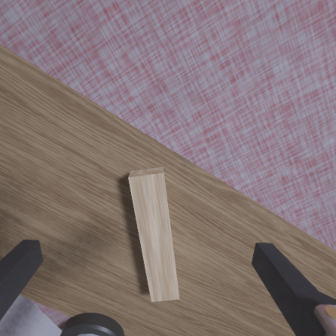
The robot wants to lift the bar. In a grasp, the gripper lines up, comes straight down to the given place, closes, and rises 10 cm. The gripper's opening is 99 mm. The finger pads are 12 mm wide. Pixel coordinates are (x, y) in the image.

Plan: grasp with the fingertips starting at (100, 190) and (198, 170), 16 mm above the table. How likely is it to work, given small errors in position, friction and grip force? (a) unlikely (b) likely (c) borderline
b
